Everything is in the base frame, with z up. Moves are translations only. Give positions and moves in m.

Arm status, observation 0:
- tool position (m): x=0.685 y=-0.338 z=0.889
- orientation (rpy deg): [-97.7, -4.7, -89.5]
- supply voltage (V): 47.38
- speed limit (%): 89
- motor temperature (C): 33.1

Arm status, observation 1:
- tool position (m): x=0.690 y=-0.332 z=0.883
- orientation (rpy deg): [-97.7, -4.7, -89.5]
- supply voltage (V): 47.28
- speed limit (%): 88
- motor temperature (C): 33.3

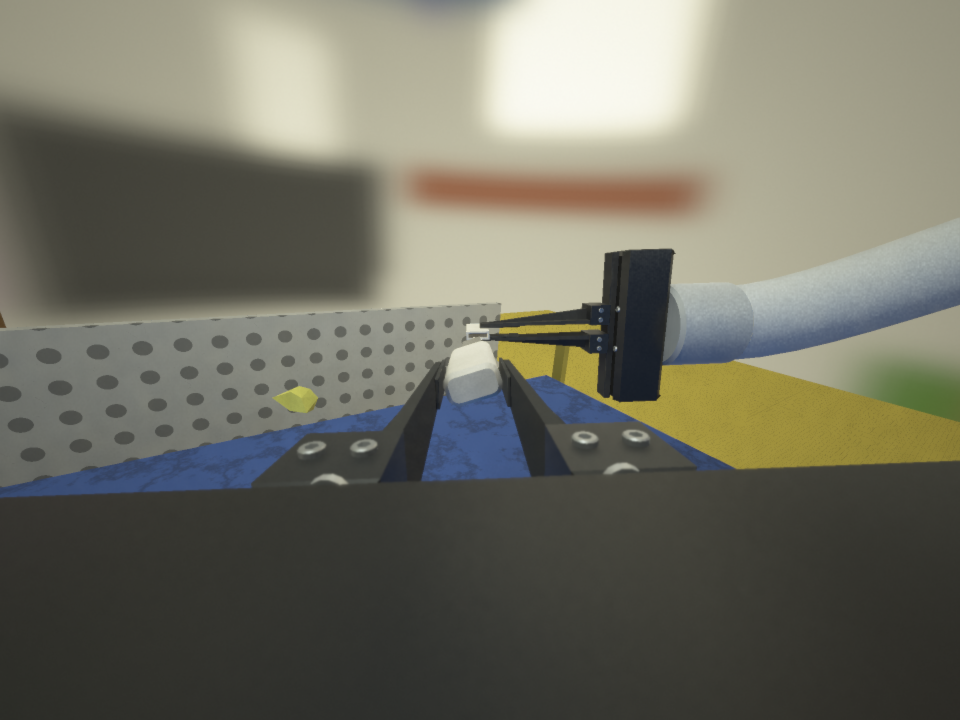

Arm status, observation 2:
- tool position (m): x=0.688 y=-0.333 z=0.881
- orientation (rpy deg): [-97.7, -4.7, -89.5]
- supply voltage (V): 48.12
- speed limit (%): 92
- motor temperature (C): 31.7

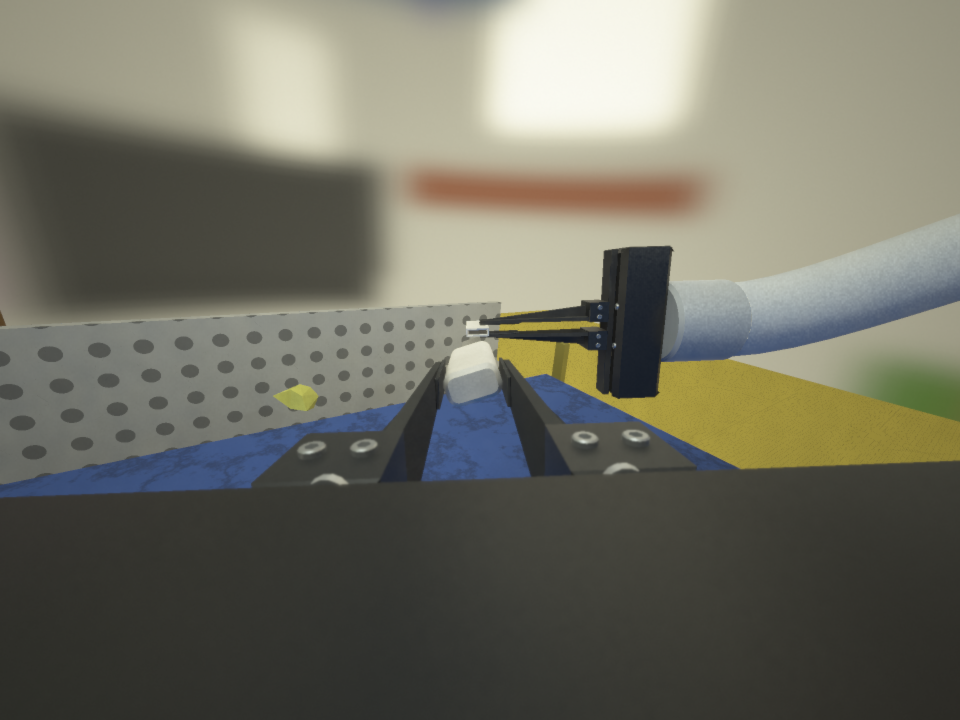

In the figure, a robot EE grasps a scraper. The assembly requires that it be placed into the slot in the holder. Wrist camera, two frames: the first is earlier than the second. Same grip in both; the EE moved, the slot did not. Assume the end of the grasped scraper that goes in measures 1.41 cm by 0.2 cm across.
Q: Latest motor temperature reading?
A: 31.7 C
